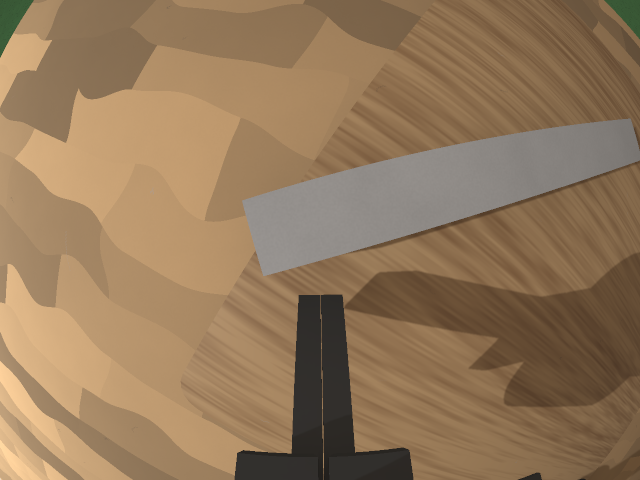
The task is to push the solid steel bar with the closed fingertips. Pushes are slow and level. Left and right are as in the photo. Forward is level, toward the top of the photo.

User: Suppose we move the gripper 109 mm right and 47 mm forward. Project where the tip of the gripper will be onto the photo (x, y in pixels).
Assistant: [565, 184]

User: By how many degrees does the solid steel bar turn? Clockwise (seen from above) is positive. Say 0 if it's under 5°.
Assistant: 0
